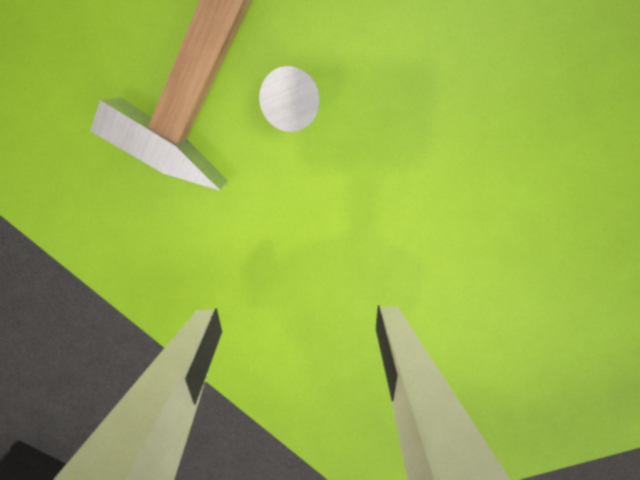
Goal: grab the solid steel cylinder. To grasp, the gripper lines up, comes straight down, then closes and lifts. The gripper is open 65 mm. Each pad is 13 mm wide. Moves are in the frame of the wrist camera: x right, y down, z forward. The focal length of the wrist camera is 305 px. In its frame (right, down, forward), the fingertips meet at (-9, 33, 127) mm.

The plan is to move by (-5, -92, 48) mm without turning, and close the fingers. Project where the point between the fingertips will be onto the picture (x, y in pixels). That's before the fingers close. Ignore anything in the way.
(296, 135)

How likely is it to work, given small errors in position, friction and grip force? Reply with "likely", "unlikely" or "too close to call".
unlikely
